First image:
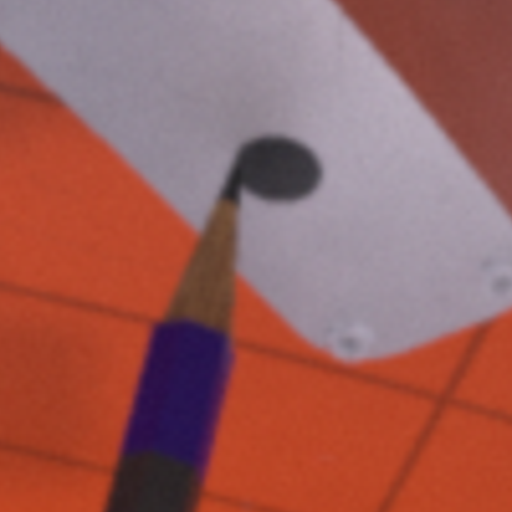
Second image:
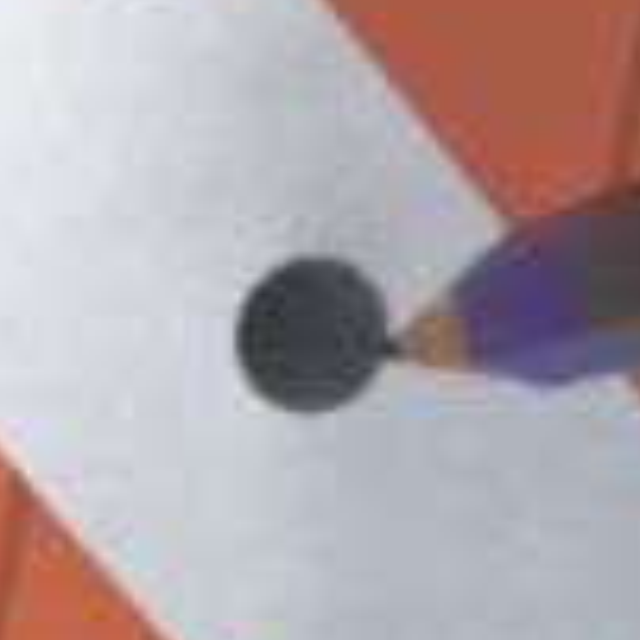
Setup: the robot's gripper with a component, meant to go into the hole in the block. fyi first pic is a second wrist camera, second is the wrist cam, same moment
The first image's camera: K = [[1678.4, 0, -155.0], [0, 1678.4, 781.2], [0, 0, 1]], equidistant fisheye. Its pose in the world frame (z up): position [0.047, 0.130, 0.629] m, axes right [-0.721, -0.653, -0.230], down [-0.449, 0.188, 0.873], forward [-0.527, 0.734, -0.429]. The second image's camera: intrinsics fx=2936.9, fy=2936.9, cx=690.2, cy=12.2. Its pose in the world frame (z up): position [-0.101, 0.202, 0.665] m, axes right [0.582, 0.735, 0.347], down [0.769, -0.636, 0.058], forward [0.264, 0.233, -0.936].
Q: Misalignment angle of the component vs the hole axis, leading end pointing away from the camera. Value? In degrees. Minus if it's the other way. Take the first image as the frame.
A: -15.8

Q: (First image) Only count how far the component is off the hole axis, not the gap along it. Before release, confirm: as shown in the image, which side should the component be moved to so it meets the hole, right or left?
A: Right

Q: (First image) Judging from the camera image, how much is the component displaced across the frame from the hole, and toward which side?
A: 4.6 mm toward the left

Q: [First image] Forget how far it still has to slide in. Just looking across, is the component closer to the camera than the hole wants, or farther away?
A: closer

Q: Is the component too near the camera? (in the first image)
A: Yes

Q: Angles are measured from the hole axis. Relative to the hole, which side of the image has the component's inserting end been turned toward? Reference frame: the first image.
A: Right

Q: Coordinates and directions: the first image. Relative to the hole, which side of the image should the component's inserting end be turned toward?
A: Left
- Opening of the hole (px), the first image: (277, 169)
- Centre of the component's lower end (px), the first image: (236, 166)
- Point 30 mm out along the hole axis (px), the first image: (256, 361)
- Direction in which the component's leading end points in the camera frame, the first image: [0.29, -0.95, 0.15]
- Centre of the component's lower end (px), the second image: (387, 352)
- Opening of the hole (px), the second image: (313, 335)
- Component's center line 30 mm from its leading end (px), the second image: (576, 293)
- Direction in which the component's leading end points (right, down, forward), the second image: [-0.44, 0.21, 0.87]
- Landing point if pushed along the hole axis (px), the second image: (382, 349)
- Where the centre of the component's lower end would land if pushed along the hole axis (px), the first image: (237, 158)

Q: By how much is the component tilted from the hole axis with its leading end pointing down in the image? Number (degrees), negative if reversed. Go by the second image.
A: 15.3

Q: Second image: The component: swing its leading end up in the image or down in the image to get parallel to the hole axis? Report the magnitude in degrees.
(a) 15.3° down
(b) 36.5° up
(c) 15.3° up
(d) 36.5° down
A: c
